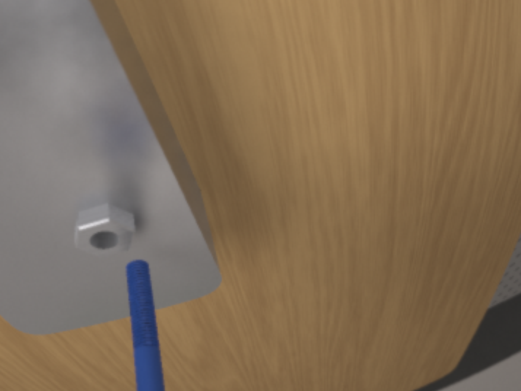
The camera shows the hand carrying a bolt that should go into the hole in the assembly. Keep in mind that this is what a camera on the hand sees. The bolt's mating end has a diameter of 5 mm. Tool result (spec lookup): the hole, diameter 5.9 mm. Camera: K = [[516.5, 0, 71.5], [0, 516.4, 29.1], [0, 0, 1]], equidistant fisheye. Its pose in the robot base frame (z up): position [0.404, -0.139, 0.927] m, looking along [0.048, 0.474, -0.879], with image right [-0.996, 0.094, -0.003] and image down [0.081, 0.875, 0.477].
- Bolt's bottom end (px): (137, 266)
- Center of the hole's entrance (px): (104, 240)
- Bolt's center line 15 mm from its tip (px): (144, 326)
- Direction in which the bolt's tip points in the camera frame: [0.00, -0.44, 0.90]
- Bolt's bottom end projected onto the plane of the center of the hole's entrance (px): (136, 261)

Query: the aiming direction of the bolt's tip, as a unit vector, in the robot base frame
[0.01, 0.04, -1.00]

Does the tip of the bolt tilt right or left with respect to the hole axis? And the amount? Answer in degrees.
0°

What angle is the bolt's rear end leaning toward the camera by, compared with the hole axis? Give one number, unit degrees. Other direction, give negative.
2

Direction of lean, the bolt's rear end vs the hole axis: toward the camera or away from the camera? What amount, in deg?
Toward, 2°

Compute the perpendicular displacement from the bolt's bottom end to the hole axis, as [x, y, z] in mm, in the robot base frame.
[6.3, -8.3, 0.0]

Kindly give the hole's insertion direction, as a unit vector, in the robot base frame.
[0.00, 0.00, -1.00]

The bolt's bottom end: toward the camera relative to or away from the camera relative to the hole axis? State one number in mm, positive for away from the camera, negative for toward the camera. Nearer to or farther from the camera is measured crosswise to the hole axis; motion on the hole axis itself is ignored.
8.4

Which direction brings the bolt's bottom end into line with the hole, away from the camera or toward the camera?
Toward

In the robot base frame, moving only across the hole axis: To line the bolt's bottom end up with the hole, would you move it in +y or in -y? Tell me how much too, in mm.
-y, 8.3 mm
